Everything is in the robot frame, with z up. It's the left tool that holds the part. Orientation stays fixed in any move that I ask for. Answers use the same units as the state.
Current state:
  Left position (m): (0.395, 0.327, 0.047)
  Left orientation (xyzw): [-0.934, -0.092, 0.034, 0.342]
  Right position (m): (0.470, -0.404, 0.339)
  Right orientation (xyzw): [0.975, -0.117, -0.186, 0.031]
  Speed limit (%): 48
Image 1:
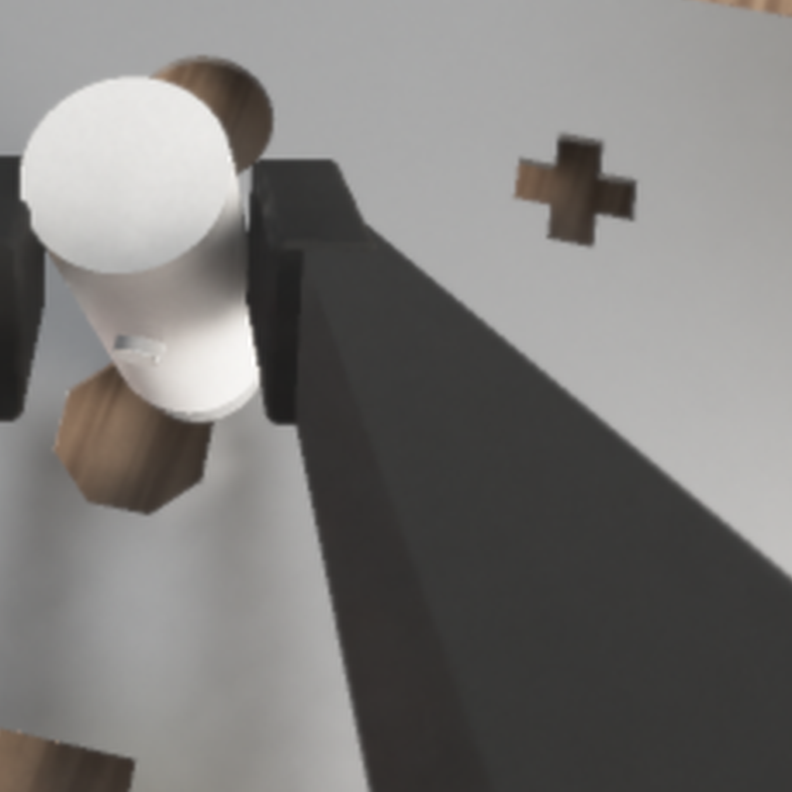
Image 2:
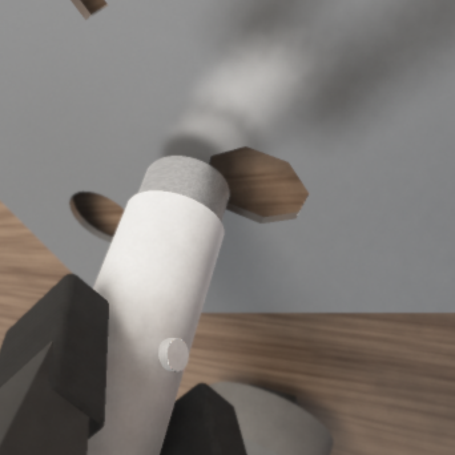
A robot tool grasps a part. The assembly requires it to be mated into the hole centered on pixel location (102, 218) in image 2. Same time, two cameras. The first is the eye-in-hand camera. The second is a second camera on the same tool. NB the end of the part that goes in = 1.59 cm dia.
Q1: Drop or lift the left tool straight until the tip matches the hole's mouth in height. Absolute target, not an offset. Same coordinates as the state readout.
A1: (0.395, 0.327, 0.045)

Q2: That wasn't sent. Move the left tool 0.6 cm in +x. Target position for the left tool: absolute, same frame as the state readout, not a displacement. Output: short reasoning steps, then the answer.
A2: Now at (0.395, 0.327, 0.047)
Move by (0.006, 0.000, 0.000)
x: 0.395 + 0.006 = 0.401
y: 0.327 + 0.000 = 0.327
z: 0.047 + 0.000 = 0.047
Answer: (0.401, 0.327, 0.047)
